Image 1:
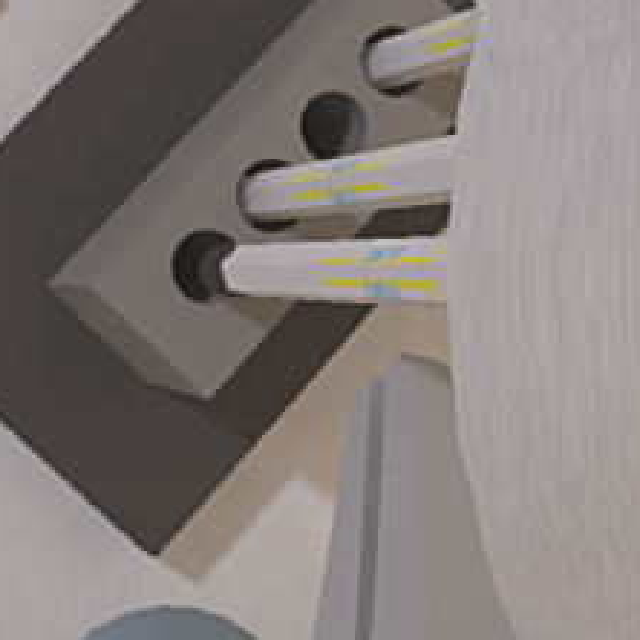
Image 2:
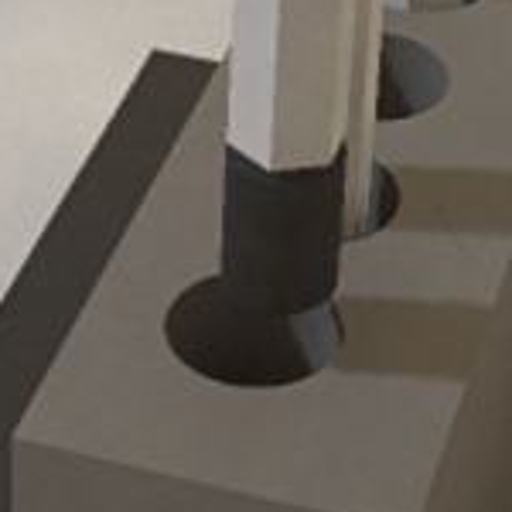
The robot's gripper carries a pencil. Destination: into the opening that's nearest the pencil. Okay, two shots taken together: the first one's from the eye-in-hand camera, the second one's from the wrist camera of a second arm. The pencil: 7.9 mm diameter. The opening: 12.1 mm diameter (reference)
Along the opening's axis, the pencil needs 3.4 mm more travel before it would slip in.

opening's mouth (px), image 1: (207, 266)
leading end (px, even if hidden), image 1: (221, 270)
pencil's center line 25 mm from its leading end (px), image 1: (272, 271)
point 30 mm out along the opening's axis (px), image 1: (267, 265)
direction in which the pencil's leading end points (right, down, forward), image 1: [-0.32, 0.00, 0.95]
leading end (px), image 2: (278, 288)
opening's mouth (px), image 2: (254, 327)
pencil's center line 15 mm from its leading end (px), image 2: (289, 103)
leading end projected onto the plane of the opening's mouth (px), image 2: (276, 328)
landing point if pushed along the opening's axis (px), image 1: (215, 270)

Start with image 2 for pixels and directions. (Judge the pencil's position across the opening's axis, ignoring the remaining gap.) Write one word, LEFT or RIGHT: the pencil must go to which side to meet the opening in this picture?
LEFT

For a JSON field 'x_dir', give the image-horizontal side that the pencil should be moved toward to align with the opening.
left
